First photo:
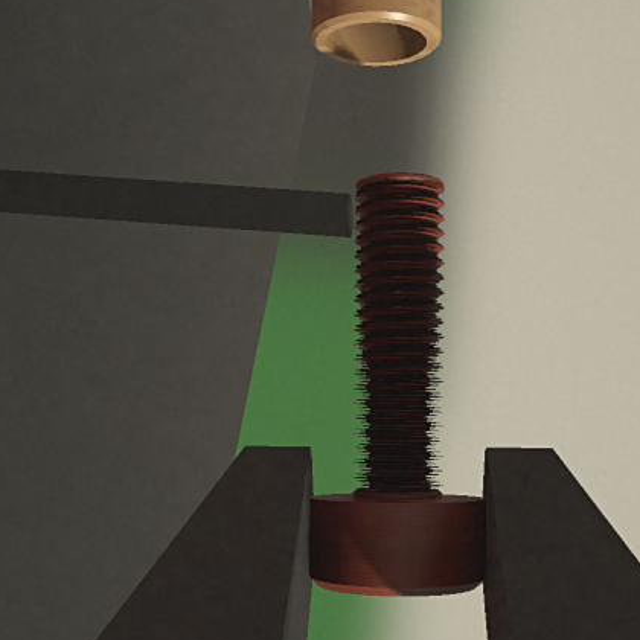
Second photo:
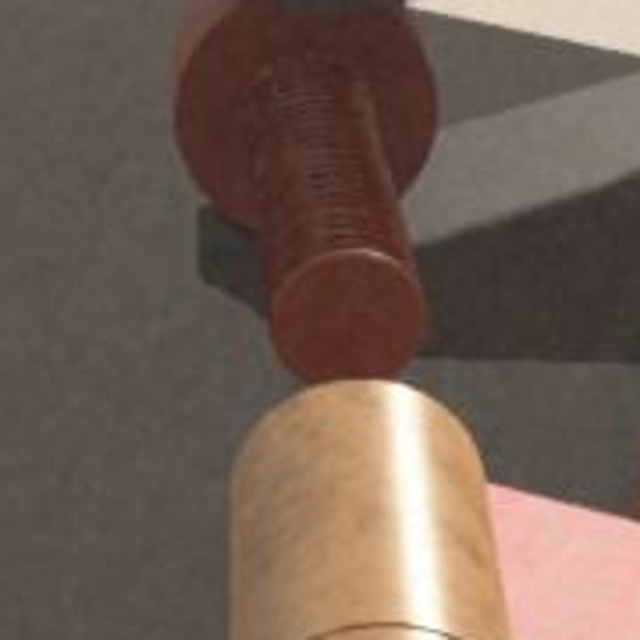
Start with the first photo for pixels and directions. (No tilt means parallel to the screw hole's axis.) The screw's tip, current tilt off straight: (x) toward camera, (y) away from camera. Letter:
x

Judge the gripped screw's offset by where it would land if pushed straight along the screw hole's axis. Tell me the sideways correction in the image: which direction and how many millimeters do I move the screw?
Left, 2.1 mm

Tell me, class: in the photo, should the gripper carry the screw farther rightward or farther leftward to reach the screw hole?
It should carry it farther leftward.
